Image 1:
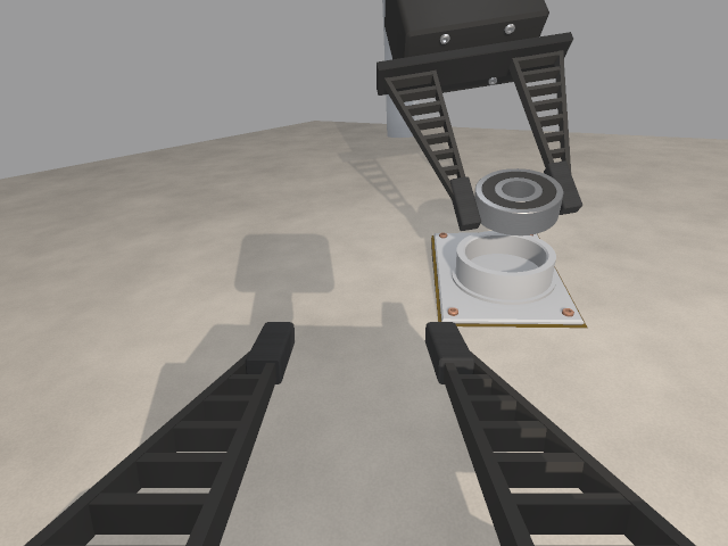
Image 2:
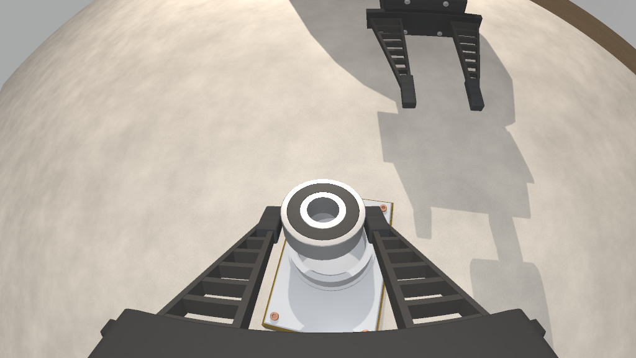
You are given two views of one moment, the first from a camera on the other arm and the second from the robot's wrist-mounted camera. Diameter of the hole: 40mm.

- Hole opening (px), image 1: (505, 251)
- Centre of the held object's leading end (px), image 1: (515, 211)
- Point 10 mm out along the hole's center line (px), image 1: (507, 233)
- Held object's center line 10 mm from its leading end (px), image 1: (517, 193)
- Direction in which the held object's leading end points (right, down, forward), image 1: [0.11, 0.74, 0.66]
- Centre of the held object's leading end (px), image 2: (323, 225)
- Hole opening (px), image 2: (330, 240)
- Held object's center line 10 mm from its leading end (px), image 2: (323, 212)
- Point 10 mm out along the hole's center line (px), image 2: (330, 233)
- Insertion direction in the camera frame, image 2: [0.06, 0.58, 0.81]
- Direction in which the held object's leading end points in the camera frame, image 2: [0.00, 0.71, 0.70]
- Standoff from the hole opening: 21.6 mm
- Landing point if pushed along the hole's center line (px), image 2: (325, 241)
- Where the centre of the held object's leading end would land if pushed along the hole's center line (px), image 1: (510, 250)

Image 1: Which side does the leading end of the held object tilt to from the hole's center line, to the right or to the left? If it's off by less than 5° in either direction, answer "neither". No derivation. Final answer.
neither

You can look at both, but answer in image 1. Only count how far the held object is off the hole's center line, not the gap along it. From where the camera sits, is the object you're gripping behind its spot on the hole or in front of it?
Behind

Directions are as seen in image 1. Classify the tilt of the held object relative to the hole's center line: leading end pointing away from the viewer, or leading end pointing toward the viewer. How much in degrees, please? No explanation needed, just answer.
Away, 11°

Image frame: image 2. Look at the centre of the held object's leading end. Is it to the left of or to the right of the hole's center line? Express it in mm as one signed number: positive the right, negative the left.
-3.0

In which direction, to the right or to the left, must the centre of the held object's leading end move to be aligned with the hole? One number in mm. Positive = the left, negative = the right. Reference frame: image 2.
-3.0
